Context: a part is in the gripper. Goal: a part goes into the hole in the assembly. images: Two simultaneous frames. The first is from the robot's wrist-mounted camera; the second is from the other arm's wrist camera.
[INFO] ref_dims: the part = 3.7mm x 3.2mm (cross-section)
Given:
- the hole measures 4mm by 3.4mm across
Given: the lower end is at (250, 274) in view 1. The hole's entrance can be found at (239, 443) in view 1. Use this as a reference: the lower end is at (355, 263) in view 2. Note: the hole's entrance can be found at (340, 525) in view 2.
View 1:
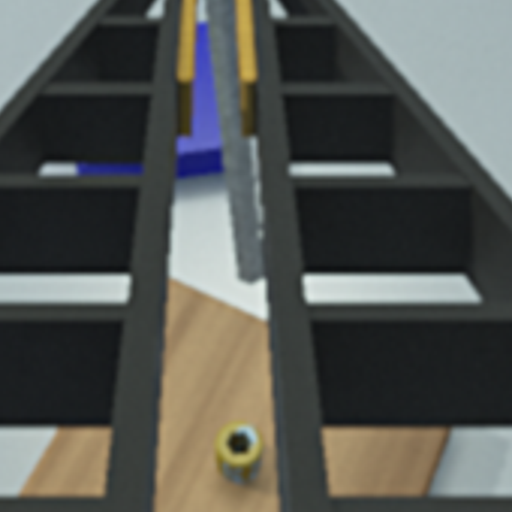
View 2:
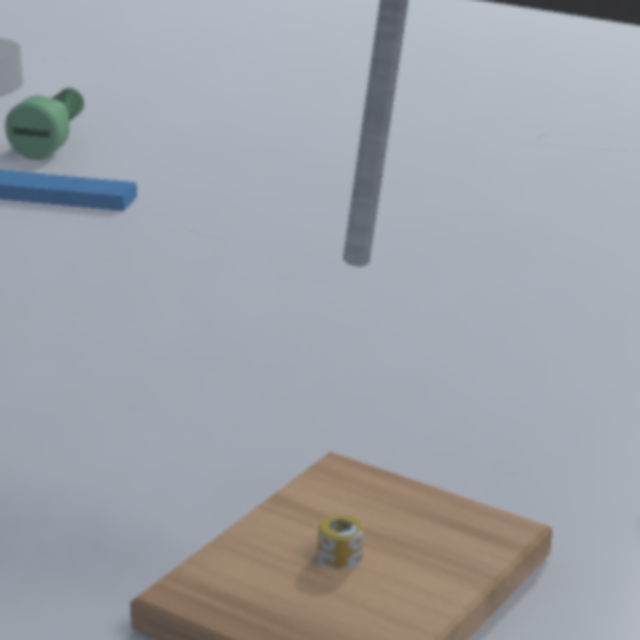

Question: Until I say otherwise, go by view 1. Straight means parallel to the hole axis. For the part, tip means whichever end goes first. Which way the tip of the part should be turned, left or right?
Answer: It should be turned to the left.

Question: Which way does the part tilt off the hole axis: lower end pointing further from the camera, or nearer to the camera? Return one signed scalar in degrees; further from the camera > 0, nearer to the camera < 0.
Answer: -6

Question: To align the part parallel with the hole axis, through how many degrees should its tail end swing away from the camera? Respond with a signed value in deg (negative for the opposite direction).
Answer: -6

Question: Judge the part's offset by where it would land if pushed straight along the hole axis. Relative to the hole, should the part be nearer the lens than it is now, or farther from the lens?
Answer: Nearer

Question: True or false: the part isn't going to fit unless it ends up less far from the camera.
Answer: True
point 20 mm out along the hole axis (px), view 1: (241, 374)
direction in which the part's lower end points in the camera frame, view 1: [0.08, 0.78, 0.62]
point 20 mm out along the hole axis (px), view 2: (343, 405)
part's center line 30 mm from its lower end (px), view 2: (388, 38)
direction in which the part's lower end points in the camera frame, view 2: [-0.12, 0.91, 0.40]
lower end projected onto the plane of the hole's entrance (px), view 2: (349, 529)
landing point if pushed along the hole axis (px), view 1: (245, 433)
